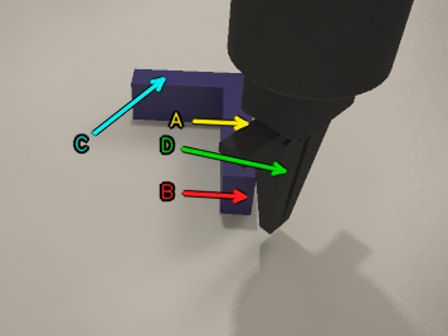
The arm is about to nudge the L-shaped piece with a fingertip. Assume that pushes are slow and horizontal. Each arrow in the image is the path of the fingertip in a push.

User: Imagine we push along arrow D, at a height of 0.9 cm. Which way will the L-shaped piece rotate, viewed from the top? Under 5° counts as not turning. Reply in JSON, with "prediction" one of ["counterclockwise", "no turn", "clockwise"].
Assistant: {"prediction": "counterclockwise"}
